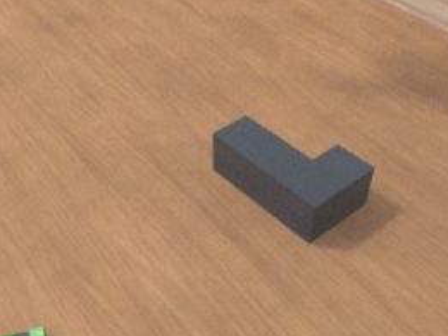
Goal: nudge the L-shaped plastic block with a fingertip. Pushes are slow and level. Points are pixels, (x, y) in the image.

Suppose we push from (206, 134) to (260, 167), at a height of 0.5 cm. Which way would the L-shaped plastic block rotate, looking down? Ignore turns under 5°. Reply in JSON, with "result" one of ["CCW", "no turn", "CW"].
{"result": "no turn"}
